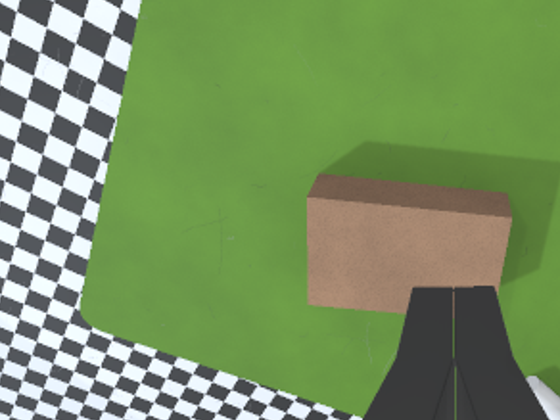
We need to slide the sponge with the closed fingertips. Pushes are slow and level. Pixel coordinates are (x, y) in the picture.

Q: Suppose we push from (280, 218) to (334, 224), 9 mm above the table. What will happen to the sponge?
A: It slides along with almost no turn.
